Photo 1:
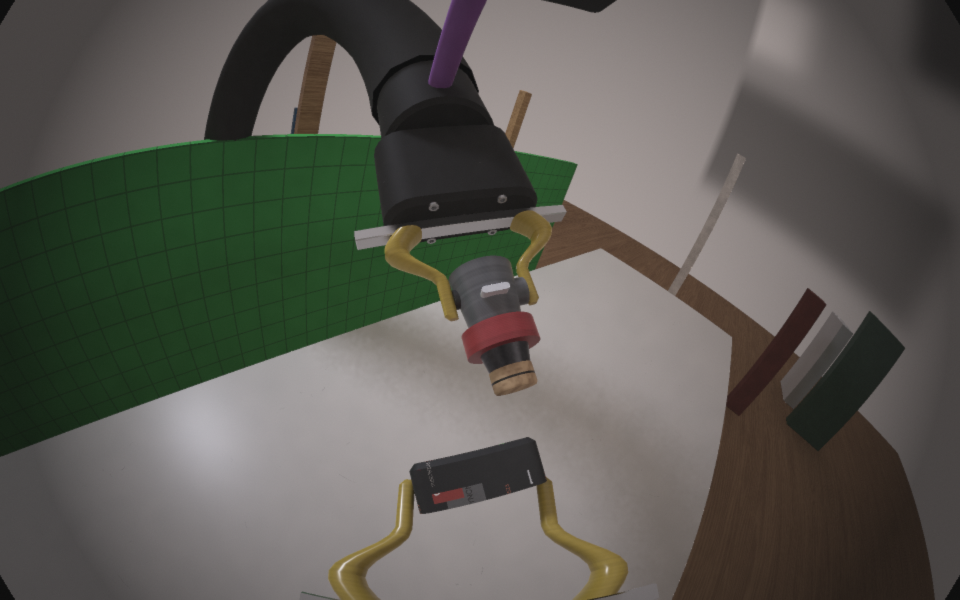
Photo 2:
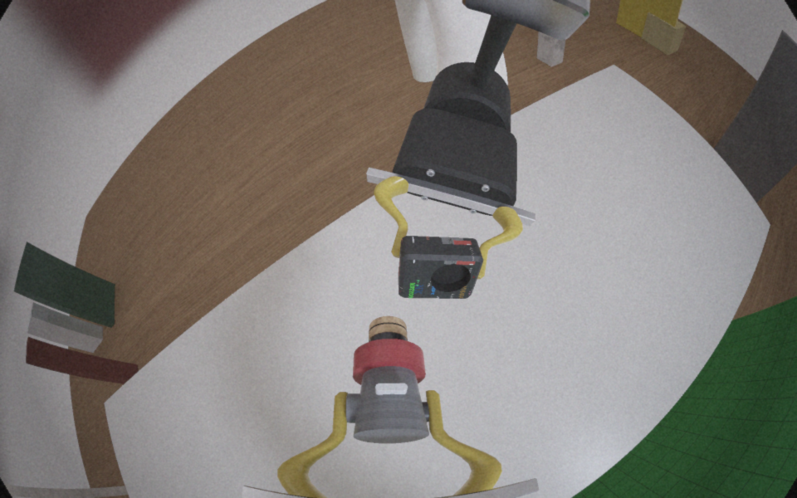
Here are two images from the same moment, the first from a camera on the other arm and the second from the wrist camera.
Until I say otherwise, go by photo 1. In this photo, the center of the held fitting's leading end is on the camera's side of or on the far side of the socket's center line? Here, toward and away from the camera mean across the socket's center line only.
far side

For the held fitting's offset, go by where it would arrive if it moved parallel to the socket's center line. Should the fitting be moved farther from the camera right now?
No

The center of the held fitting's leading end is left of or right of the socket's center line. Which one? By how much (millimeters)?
29 mm right

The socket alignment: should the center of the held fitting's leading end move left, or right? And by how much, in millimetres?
29 mm left

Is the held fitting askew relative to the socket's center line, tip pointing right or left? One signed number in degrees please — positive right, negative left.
1

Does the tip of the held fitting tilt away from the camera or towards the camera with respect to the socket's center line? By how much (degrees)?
1° away
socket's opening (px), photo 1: x=453, y=455
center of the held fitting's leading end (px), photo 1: x=516, y=389
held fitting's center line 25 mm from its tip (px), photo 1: x=499, y=334
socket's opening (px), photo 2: x=450, y=278
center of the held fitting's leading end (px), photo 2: x=387, y=326
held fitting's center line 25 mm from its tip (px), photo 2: x=389, y=371
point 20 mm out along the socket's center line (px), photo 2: x=456, y=309
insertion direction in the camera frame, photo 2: [-0.02, -0.66, 0.75]
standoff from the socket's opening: 20 mm
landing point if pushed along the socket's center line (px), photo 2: x=388, y=295
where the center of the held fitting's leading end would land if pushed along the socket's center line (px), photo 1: x=529, y=435

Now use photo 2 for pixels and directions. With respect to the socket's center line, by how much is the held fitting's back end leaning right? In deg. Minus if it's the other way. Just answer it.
2

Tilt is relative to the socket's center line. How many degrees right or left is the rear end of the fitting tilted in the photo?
2° right.
